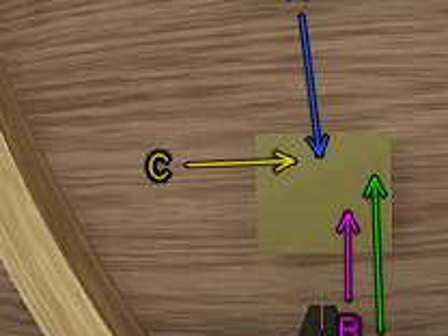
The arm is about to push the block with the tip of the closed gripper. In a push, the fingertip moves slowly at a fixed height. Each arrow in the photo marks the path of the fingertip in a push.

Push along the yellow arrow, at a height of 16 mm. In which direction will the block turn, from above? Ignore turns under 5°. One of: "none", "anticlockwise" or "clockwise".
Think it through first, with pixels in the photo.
The push goes from [187, 165] to [292, 160].
In the photo, it goes mostly right.
The center of mass is at [324, 190].
The push's line passes above the center of mass.
Pushing right, above the center of mass, turns it clockwise.
Answer: clockwise
